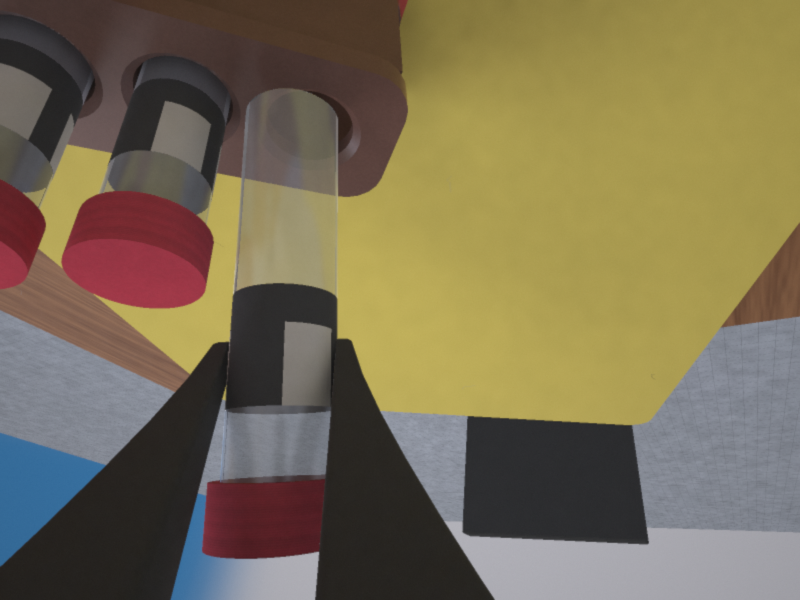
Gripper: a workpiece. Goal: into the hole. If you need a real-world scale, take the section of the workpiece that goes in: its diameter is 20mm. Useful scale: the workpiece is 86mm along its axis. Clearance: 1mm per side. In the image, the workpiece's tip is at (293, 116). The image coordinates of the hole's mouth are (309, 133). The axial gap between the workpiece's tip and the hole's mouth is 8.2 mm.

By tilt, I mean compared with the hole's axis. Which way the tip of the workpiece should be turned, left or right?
It should be turned to the right.
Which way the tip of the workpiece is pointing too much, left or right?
It points too much to the left.
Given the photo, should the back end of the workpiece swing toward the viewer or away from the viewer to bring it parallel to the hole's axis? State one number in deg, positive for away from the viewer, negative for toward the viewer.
-12
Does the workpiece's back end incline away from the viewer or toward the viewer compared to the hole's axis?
away
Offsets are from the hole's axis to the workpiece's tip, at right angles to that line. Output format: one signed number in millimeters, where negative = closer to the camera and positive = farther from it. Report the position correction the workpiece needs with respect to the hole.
11
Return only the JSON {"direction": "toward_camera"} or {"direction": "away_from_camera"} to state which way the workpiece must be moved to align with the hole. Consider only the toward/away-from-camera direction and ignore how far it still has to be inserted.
{"direction": "away_from_camera"}
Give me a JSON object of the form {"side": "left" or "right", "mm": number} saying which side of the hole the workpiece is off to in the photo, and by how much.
{"side": "left", "mm": 4}
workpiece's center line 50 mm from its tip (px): (284, 336)
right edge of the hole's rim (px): (352, 139)
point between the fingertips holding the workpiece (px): (284, 347)
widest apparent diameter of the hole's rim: 89 px
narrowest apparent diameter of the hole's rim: 67 px
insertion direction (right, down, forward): [-0.04, -0.87, 0.49]
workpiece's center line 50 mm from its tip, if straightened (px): (274, 314)
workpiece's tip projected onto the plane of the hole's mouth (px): (295, 92)
